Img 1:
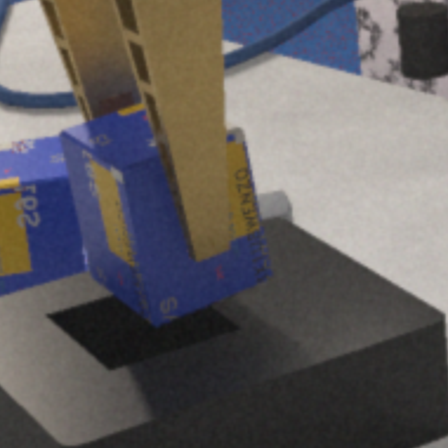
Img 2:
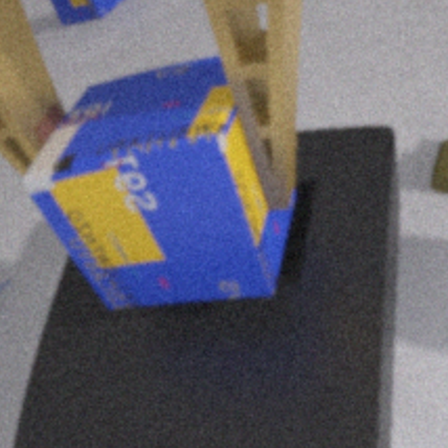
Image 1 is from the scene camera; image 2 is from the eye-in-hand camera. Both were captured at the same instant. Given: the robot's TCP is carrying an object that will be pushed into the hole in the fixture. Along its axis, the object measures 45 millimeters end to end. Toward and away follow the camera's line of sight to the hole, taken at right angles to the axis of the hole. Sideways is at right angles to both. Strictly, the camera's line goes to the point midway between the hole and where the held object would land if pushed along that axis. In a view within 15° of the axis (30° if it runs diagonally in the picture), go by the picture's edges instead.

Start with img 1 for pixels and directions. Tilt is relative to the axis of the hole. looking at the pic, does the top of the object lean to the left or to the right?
left
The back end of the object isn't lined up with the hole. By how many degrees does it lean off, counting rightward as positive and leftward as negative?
-4.6°
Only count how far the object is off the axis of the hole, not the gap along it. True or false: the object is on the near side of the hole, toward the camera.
False
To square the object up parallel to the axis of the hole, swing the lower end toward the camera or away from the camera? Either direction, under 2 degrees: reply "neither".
neither
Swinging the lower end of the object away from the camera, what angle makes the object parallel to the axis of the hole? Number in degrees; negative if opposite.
-1.2
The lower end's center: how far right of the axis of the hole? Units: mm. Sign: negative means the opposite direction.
11.8
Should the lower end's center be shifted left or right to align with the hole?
Left
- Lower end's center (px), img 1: x=181, y=281
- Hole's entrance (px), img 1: x=141, y=321
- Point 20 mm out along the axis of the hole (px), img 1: x=133, y=253
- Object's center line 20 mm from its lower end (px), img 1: x=167, y=214
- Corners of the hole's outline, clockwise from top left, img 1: x=44, y=315, x=170, y=277, x=242, y=328, x=109, y=371
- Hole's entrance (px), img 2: x=227, y=234
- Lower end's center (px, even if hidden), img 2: x=203, y=250
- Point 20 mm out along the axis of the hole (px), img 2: x=204, y=185
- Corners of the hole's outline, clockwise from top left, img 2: x=170, y=196, x=317, y=179, x=300, y=283, x=138, y=297
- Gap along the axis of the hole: 8.6 mm
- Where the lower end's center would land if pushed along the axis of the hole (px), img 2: x=214, y=269
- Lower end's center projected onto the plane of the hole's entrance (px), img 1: x=185, y=310
